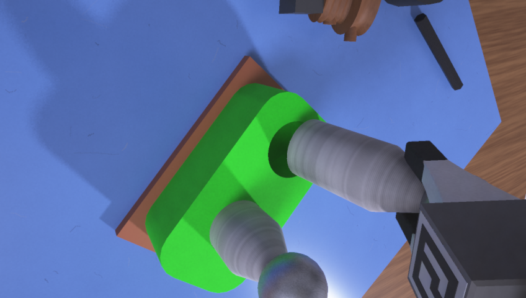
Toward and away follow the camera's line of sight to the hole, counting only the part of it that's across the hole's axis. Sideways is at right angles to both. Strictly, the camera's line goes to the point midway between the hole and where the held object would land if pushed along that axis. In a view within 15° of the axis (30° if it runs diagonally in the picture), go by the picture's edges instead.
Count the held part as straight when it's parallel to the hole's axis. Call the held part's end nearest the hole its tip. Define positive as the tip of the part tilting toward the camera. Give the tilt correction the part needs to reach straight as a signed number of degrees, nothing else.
-13
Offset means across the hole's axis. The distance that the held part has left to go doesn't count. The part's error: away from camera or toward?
Away from the camera.
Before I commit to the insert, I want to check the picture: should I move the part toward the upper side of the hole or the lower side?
Move it toward the lower side in the picture.
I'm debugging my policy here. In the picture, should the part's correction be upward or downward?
Downward
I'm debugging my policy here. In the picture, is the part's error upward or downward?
Upward
